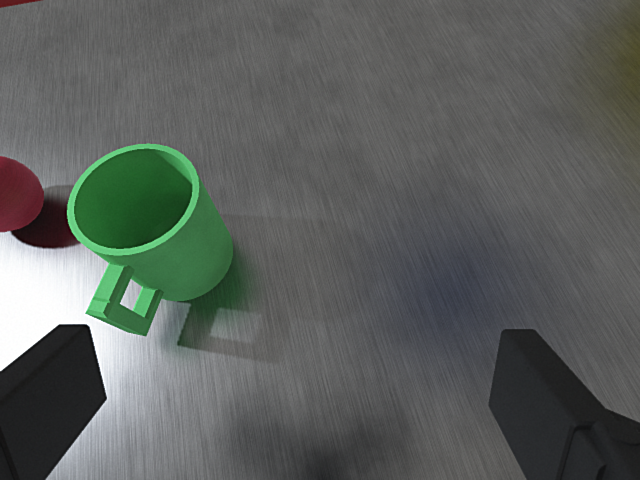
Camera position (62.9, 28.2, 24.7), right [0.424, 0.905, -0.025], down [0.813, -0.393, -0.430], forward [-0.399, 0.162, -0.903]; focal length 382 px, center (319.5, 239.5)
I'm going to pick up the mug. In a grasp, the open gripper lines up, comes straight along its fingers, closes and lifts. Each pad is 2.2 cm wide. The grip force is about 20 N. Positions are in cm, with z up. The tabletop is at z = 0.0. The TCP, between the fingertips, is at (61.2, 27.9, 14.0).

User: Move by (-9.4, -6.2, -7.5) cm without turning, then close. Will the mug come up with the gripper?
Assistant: Yes

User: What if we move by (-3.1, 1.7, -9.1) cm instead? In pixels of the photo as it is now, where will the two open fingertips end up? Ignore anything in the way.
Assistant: (215, 316) and (417, 318)

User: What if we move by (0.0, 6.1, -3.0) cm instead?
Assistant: (310, 300) and (602, 303)

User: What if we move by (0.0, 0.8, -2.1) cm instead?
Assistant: (160, 360) and (491, 365)

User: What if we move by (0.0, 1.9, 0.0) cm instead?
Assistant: (169, 332) and (553, 337)
